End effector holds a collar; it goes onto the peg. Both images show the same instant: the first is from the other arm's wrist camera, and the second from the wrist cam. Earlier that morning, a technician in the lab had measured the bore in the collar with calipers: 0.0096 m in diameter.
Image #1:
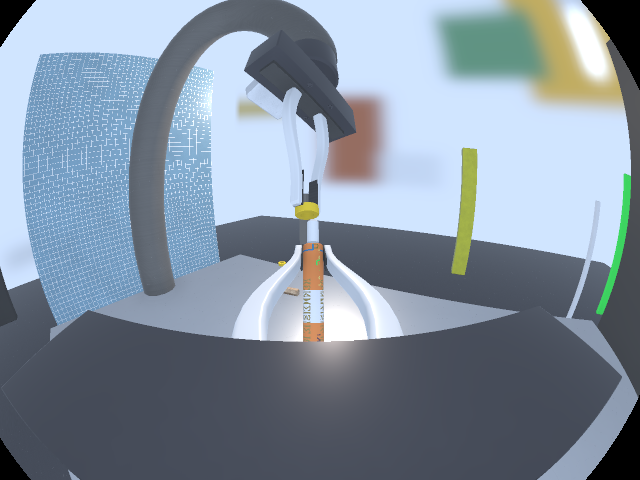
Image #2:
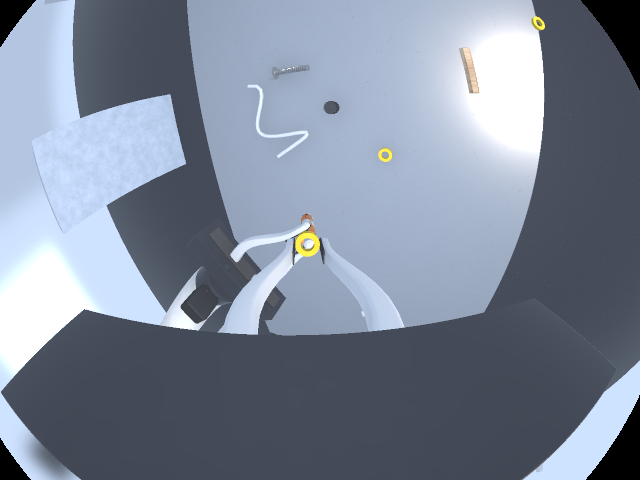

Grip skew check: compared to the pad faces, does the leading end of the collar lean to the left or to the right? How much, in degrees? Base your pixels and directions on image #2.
0°

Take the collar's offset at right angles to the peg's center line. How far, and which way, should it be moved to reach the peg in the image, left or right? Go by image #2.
1 mm right

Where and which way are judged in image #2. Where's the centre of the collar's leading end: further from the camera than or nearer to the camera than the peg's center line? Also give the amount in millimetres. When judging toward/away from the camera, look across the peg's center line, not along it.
Nearer, 4 mm

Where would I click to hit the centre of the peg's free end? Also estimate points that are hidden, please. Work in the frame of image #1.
(312, 220)

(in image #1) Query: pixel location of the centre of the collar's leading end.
(307, 215)

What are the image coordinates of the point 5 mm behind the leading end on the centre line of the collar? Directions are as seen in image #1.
(306, 209)

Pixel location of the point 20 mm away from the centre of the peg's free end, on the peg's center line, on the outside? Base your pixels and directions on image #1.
(312, 194)

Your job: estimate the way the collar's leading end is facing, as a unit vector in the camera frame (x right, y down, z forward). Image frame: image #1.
[0.04, 0.96, -0.29]

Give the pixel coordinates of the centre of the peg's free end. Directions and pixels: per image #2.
(309, 245)

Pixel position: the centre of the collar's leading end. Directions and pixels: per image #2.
(307, 242)

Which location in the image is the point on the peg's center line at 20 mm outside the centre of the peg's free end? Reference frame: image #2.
(310, 255)

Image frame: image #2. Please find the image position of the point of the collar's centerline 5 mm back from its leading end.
(307, 244)

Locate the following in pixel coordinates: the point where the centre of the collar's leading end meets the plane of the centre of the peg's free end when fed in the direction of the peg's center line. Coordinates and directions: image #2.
(307, 241)

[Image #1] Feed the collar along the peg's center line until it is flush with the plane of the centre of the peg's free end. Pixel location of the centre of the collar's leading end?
(307, 220)
